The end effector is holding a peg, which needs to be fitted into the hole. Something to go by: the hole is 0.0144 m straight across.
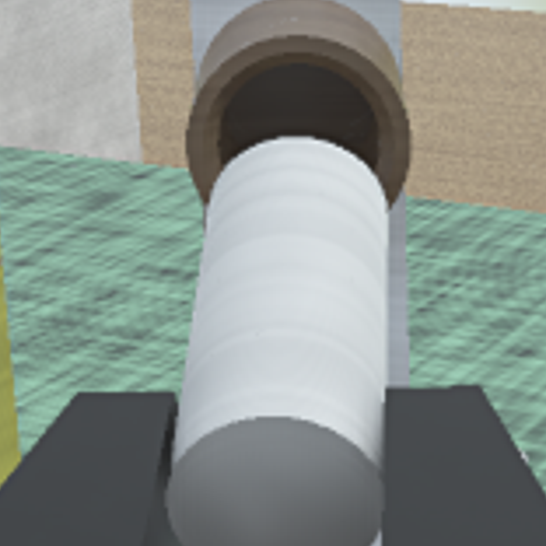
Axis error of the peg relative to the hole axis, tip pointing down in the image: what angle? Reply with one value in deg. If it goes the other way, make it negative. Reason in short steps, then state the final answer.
Tip at (298, 216)
30 mm back along its center line: (280, 447)
If it were straight, that would be at (297, 349)
The difference has a component of 102.4 px down in the image
At about 14.21 px/mm, that's 102.4 / 14.21 = 7.2 mm
Its rear end leans asin(7.2 / 30) = 14° that way, so its tip points up in the image
=> -14
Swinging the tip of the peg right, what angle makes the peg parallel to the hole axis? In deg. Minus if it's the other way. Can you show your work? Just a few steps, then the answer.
Tip at (298, 216)
30 mm back along its center line: (280, 447)
If it were straight, that would be at (297, 349)
The difference has a component of 20.5 px left
At about 15.35 px/mm, that's 20.5 / 15.35 = 1.3 mm
Its rear end leans asin(1.3 / 30) = 2° that way, so its tip points right
=> -2
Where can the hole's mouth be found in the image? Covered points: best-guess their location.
(299, 146)
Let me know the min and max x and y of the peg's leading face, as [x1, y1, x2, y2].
[209, 138, 387, 290]
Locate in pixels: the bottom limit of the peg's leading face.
(302, 291)
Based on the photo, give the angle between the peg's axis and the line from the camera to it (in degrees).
31 degrees
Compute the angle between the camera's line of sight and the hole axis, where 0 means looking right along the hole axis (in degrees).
15 degrees
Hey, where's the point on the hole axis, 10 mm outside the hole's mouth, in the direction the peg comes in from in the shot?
(298, 177)
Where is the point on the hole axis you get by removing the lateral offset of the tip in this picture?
(298, 218)
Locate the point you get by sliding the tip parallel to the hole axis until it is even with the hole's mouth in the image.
(299, 144)
